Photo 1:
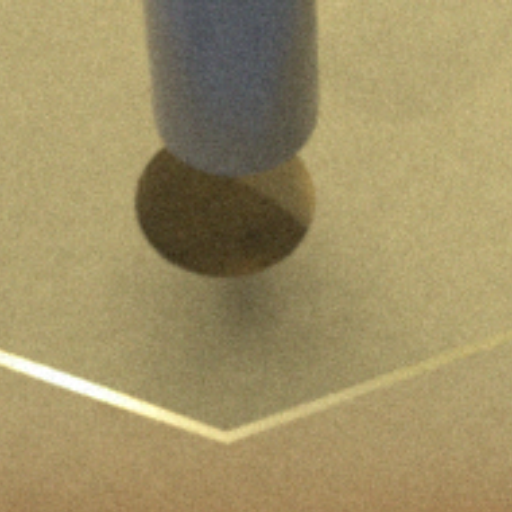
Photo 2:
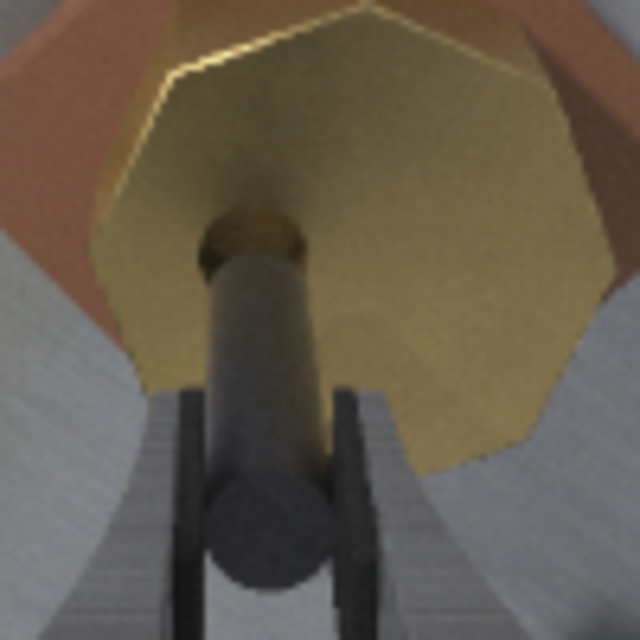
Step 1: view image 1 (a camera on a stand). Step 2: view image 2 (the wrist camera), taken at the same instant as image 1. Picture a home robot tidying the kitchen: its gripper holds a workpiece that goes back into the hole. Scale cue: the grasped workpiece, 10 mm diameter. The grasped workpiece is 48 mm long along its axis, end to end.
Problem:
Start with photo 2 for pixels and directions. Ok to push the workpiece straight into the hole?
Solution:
Not yet. Move the workpiece 1.0 mm toward the viewer. Then guide it straight in.
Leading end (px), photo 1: [235, 105]
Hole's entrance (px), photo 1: [225, 200]
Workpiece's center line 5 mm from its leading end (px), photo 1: [232, 55]
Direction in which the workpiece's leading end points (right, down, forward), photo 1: [-0.04, 0.42, 0.91]
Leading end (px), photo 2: [258, 300]
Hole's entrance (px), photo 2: [253, 256]
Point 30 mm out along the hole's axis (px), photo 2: [258, 374]
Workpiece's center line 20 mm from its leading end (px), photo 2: [262, 383]
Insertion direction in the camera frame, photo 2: [0.00, -0.23, 0.97]
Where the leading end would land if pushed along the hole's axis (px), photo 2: [257, 266]
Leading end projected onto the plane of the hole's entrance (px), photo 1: [241, 195]
